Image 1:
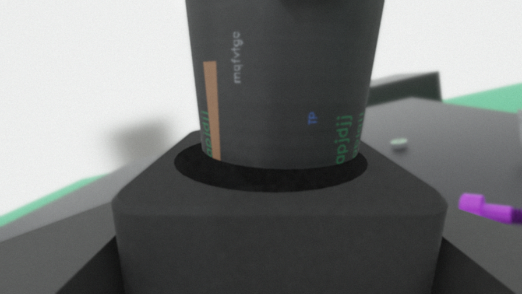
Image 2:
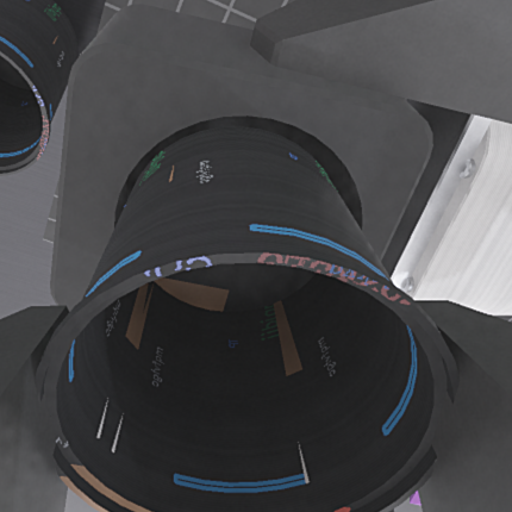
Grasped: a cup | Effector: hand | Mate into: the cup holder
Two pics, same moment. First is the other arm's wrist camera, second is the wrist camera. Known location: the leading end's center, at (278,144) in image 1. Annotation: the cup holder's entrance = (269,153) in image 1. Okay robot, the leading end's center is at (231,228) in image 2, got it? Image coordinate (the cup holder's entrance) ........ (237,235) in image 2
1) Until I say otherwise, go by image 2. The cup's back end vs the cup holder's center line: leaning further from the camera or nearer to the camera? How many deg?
1° nearer

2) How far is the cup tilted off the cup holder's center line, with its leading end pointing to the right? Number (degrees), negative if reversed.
0

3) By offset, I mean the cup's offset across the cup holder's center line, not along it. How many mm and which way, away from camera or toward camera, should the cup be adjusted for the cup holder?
3.1 mm away from the camera.

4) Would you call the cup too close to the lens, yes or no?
Yes
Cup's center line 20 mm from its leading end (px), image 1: (280,71)
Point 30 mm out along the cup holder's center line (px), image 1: (270,39)
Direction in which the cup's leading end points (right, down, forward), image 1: [-0.01, 0.97, 0.26]
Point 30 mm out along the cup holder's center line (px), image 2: (245,330)
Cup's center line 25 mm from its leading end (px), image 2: (236,304)
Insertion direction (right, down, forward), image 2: [0.02, -0.53, 0.85]
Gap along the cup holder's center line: 2.3 mm
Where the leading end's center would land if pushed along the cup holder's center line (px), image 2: (231,223)
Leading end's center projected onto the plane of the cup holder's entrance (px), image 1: (278,151)
